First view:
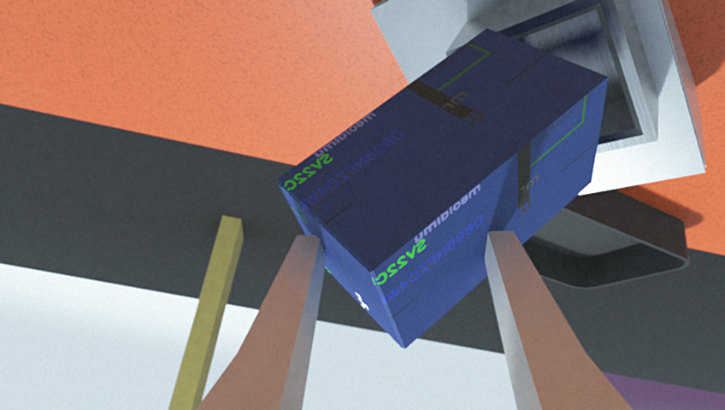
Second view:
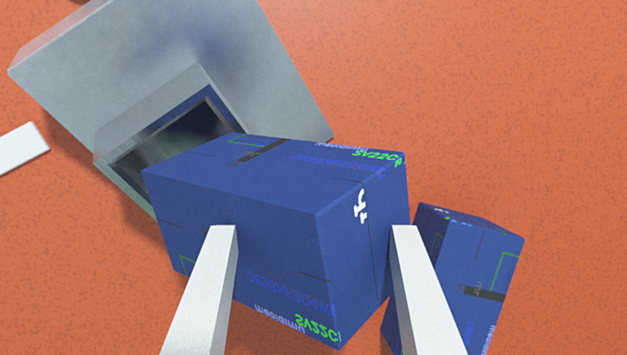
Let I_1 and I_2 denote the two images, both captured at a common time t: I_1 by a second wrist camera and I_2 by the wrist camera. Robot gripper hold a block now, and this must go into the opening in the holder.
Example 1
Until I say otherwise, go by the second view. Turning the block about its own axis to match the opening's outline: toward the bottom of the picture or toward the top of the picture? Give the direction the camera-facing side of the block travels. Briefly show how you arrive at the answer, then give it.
Across its tip, its midline runs from [189, 151] to [214, 241]
Matched to the opening, that would run from [170, 165] to [229, 227]
So it's rolled about 26° toward the top of the picture
Answer: down

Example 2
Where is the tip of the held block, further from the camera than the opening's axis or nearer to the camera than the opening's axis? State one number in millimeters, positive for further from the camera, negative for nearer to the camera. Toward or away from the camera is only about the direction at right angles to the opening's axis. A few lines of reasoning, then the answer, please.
The second view: tip at [202, 198], opening at [193, 170]
The first view: tip at [542, 105], opening at [548, 95]
Let g be the gap along the axis, d the offset away from the second view's camera, and s the offset to the right in the second view
s ≈ -0.1 mm
In the second view it looks 11.8 mm out along the axis: 0.51 g + 0.86 d = 11.8
In the first view it looks 3.4 mm out along the axis: 0.48 g - 0.86 d + 0.19 s = 3.4
Solving: g = 15.4 mm, d = 4.6 mm
Answer: 4.6

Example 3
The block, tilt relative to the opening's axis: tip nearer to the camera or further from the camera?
further

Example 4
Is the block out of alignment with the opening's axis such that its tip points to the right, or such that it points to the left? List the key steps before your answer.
Tip at [202, 198]
50 mm back along its center line: [292, 223]
If it were straight, that would be at [227, 283]
The difference has a component of 79.1 px to the right
At about 3.13 px/mm, that's 79.1 / 3.13 = 25.3 mm
Its rear end leans asin(25.3 / 50) = 30° that way, so its tip points to the left
Answer: left
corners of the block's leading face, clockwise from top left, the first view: [490, 29], [607, 76], [591, 178], [495, 125]
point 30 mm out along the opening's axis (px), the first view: [533, 142]
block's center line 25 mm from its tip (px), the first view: [486, 149]
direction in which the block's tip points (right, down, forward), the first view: [0.76, -0.59, 0.26]
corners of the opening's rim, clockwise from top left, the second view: [114, 164], [206, 102], [262, 174], [183, 229]
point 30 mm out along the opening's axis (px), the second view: [205, 209]
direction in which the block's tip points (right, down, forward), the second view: [-0.76, -0.14, 0.64]
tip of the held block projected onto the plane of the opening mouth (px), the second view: [196, 179]
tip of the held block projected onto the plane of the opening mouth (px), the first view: [549, 82]

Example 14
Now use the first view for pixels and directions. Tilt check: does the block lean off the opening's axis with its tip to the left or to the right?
right

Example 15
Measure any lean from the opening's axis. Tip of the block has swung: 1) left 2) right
2
